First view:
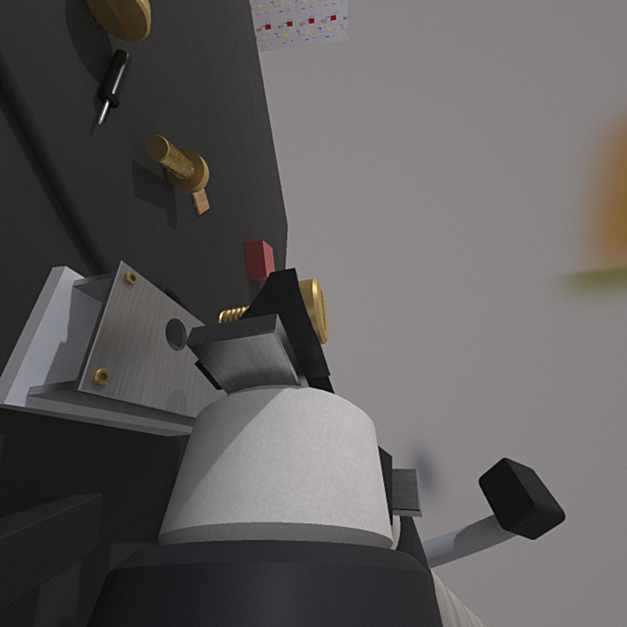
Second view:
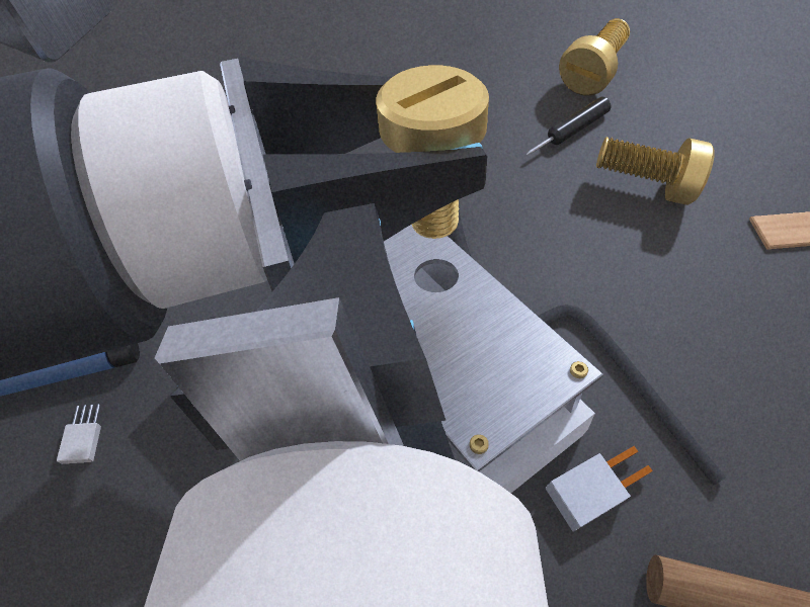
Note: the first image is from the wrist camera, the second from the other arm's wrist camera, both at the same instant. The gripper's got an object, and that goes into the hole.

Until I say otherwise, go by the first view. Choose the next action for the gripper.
It's lined up and straight, so slide it straight in.
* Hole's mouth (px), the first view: (176, 334)
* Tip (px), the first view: (225, 326)
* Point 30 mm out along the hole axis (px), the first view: (232, 325)
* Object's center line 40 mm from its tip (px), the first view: (305, 313)
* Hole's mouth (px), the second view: (436, 275)
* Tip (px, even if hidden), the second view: (434, 223)
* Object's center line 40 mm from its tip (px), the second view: (432, 118)
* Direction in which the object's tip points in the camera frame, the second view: [0.05, 0.63, 0.78]
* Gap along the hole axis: 26 mm
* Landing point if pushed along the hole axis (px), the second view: (436, 275)
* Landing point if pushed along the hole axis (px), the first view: (176, 334)
